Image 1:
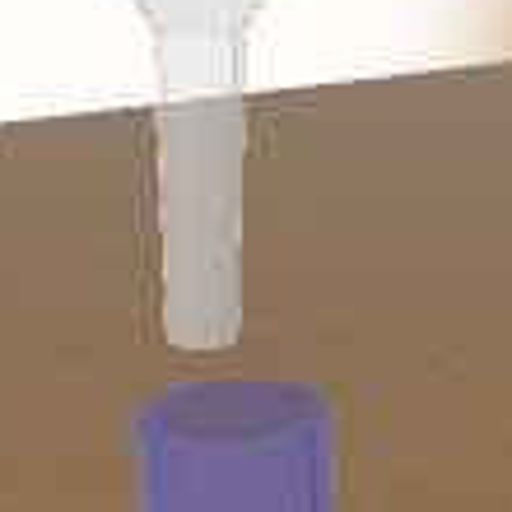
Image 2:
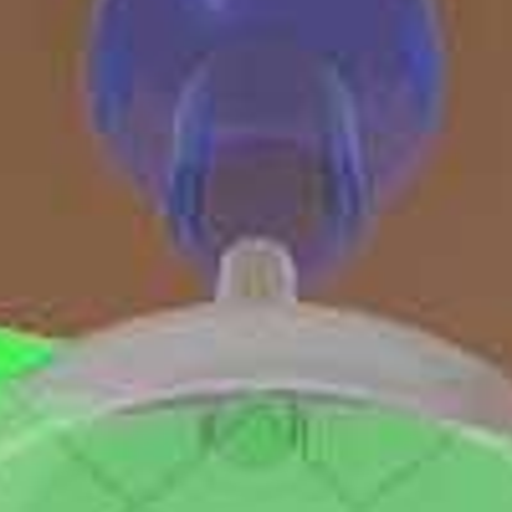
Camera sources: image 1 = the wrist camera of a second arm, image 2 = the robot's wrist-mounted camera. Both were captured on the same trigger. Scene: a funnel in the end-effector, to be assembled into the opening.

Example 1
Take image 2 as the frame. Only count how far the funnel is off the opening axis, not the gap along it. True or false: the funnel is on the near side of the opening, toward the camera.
False
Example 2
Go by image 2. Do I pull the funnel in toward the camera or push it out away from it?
Pull it in toward the camera, 3.1 mm.
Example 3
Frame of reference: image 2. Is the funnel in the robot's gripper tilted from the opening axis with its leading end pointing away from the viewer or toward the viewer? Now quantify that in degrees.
Away, 3°
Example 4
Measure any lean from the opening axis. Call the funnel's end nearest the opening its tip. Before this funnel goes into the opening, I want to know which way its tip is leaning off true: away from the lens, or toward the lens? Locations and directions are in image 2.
Away from the lens
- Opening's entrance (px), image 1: [233, 409]
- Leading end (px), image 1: [202, 337]
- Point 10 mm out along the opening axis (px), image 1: [228, 316]
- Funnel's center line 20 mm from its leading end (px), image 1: [200, 145]
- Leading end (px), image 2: [257, 270]
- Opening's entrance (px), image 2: [265, 208]
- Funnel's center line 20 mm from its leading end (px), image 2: [255, 366]
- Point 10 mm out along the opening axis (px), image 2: [265, 253]
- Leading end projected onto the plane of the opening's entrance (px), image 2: [257, 236]
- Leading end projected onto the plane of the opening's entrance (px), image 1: [206, 405]
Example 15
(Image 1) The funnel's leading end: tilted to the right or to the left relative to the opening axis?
Left
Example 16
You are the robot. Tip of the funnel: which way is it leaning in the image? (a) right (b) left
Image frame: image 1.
b
